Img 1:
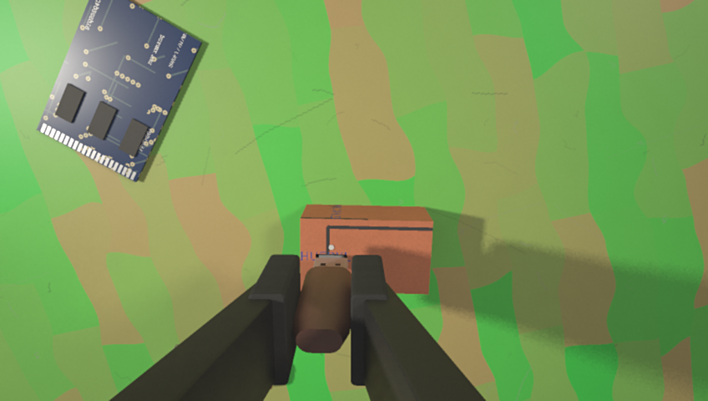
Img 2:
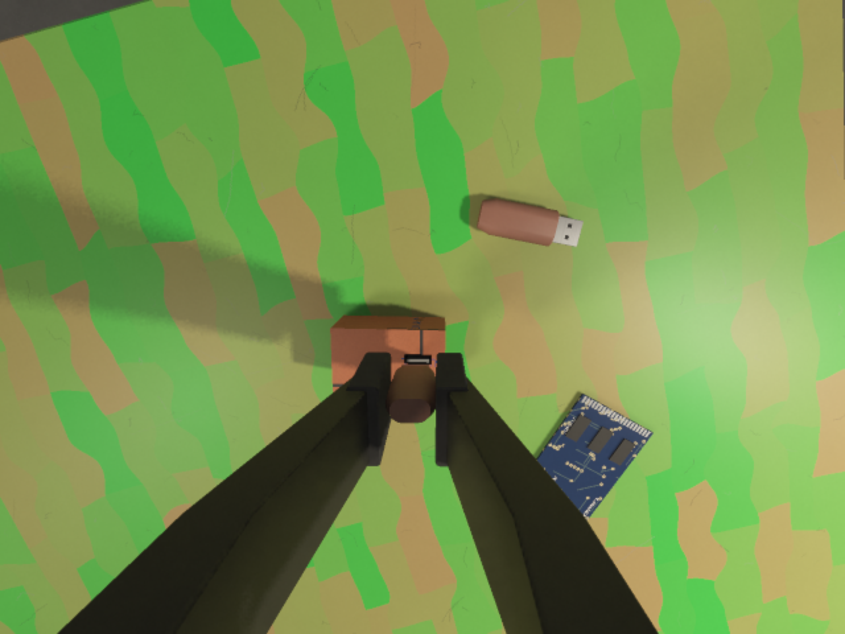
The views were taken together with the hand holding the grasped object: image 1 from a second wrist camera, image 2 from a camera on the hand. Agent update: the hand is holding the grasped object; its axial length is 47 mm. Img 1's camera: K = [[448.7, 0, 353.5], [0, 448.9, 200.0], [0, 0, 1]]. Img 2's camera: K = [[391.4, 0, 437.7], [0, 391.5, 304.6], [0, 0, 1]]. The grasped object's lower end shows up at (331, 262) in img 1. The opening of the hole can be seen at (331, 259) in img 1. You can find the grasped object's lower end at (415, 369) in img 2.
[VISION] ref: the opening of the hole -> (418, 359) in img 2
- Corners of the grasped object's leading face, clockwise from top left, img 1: (315, 257), (347, 257), (347, 268), (315, 268)
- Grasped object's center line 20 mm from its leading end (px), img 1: (327, 290)
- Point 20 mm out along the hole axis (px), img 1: (328, 280)
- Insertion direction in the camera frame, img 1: [0.00, -0.22, 0.97]
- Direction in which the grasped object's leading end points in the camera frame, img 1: [0.03, -0.32, 0.95]
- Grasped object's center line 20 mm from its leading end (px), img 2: (413, 384)
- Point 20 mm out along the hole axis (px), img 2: (415, 377)
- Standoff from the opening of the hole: 7.7 mm
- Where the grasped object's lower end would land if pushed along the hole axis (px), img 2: (416, 362)
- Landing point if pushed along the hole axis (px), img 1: (332, 255)

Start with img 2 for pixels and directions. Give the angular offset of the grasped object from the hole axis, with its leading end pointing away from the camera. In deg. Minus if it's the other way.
6

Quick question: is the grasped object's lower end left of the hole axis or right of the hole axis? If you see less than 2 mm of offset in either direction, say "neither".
neither

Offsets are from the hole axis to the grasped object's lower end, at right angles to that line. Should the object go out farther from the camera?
No

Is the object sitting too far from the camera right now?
Yes
